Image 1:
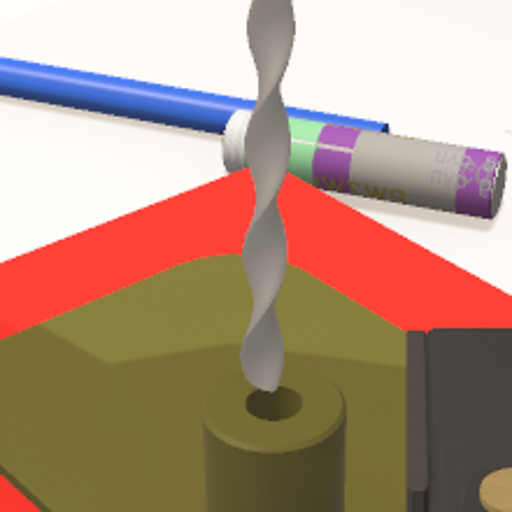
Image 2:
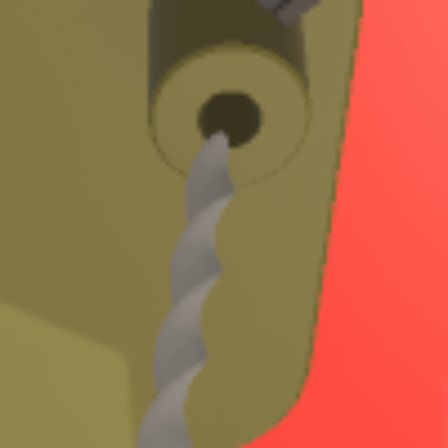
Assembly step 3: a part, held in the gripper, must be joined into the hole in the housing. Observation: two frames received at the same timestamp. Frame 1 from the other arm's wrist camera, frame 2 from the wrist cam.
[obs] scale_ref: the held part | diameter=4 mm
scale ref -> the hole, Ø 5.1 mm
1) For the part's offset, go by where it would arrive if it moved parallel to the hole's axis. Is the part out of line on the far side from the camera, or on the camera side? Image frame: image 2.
On the far side from the camera, 3 mm.
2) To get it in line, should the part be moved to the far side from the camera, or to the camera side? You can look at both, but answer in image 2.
To the camera side, 3 mm.
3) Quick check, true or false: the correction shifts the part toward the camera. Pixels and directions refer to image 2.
True
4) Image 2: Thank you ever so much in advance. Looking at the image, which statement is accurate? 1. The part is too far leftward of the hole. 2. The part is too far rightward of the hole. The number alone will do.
1
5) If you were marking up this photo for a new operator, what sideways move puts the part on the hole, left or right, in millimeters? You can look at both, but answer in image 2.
Right, 1 mm
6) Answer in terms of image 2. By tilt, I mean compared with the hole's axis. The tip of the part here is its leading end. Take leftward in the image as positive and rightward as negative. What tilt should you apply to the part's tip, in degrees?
8°
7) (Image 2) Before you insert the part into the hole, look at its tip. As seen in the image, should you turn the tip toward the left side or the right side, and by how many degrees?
The left side, 8 degrees
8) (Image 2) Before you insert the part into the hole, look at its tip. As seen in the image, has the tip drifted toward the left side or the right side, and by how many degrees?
The right side, 8 degrees
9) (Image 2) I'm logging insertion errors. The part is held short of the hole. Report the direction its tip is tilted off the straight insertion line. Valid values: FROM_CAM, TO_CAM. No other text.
TO_CAM
